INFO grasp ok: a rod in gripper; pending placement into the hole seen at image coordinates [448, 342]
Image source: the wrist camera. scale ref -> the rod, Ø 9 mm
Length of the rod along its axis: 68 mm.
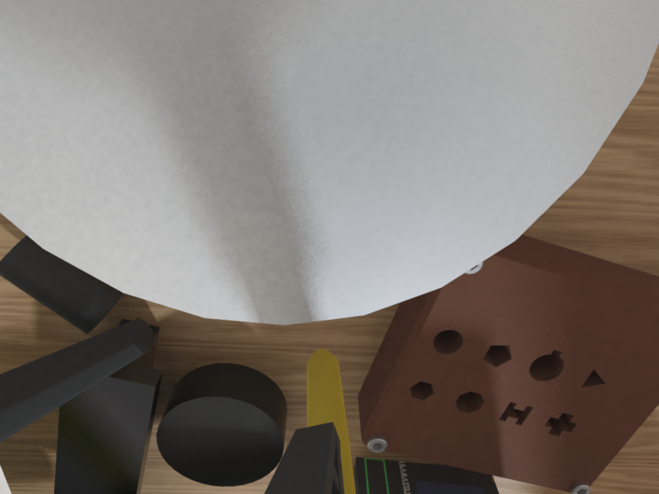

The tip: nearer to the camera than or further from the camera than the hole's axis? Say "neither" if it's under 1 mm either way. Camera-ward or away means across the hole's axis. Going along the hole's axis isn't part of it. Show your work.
Tip at [322, 356], hole at [448, 342]
Gap along the axis ≈ 9.1 mm
Pushed straight in, it lands at [322, 337]
Its miss has a component of 26.0 px nearer to the camera
Scale that way ≈ 2.63 px/mm
Offset = 26.0 / 2.63 = 9.9 mm
So: Nearer
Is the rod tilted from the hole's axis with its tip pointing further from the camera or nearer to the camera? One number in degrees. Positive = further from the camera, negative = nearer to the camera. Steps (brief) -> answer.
If it were straight, the rod would be seen about 39° from end-on
It's seen about 29° from end-on
Its tail end leans 39 - 29 = 10° nearer to the camera, so its tip points further from the camera
So: +10
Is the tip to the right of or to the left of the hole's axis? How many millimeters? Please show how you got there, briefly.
Tip at [322, 356], hole at [448, 342]
Gap along the axis ≈ 9.1 mm
Pushed straight in, it lands at [322, 337]
Its miss has a component of 122.5 px to the left
Scale that way ≈ 3.28 px/mm
Offset = 122.5 / 3.28 = 37.3 mm
So: 37.3 mm left
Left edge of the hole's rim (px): [433, 344]
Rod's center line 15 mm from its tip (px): [324, 386]
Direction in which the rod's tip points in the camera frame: [-0.05, -0.28, 0.96]
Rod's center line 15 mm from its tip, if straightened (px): [322, 394]
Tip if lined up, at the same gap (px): [455, 361]
